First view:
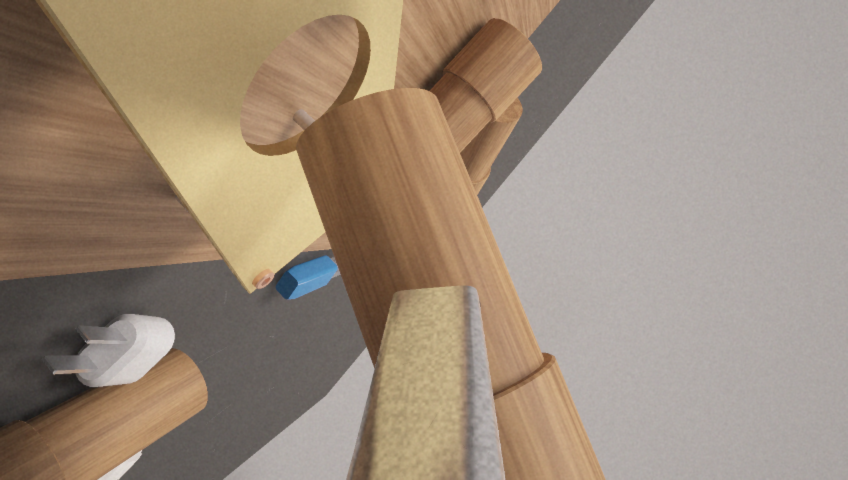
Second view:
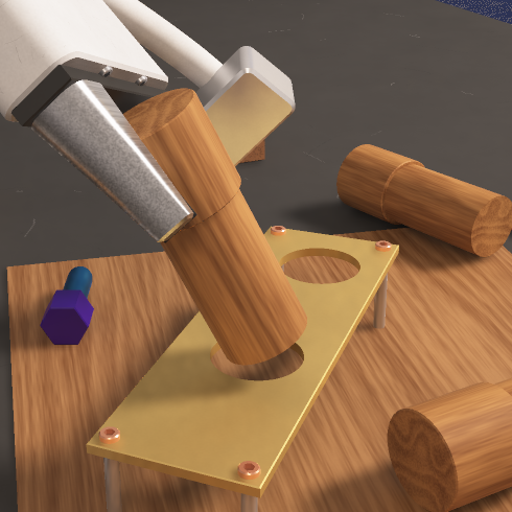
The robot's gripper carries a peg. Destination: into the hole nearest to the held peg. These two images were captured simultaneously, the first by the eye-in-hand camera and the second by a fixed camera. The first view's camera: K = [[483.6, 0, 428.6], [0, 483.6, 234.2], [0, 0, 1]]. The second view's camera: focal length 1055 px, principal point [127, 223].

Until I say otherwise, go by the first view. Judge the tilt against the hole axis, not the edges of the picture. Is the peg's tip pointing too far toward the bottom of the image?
No

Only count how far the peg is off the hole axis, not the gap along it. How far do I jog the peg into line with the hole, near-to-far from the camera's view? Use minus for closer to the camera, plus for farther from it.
-6.5 mm

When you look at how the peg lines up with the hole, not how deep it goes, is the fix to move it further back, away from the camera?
No
